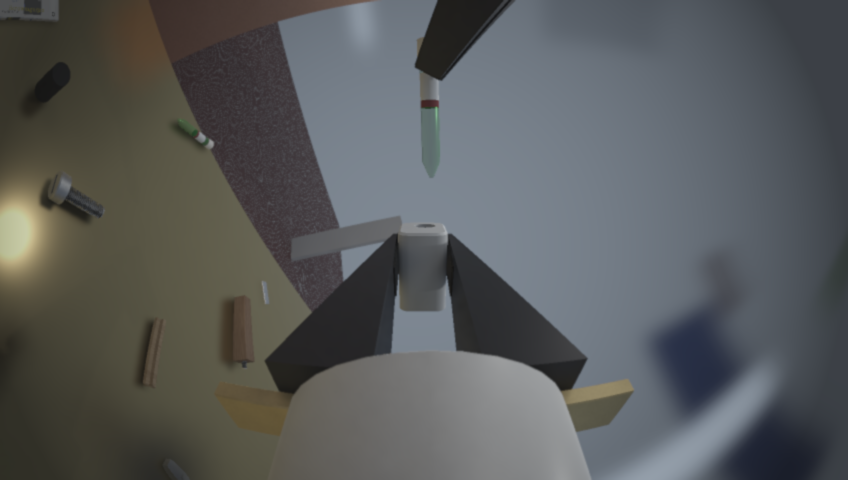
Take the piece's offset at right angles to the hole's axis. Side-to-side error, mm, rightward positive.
3.8 mm
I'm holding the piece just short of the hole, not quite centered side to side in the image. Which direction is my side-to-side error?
Rightward.
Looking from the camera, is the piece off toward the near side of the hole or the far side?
Far side
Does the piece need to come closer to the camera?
Yes.
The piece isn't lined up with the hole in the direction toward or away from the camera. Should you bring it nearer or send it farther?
Nearer
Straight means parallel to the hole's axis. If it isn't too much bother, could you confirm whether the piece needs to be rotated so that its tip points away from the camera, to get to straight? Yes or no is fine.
No
